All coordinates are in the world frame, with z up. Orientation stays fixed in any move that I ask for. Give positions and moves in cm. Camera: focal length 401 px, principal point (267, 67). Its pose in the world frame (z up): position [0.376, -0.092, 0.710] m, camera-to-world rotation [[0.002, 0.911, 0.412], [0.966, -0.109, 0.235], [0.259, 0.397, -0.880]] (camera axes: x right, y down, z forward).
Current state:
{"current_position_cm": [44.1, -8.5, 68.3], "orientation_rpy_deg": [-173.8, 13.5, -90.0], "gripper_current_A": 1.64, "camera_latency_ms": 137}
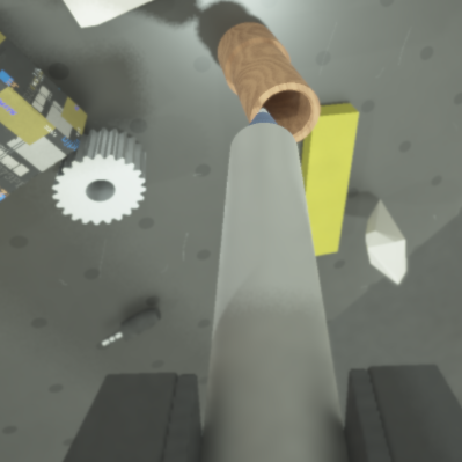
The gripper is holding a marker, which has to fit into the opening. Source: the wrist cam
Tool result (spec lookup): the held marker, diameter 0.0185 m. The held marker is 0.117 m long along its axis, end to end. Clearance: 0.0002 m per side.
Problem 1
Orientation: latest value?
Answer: [-173.8, 13.5, -90.0]

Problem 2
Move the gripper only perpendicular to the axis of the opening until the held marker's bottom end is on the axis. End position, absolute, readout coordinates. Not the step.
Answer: [44.6, -7.6, 68.3]

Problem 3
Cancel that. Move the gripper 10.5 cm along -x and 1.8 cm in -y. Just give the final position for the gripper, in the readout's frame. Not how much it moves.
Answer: [33.6, -10.3, 68.3]
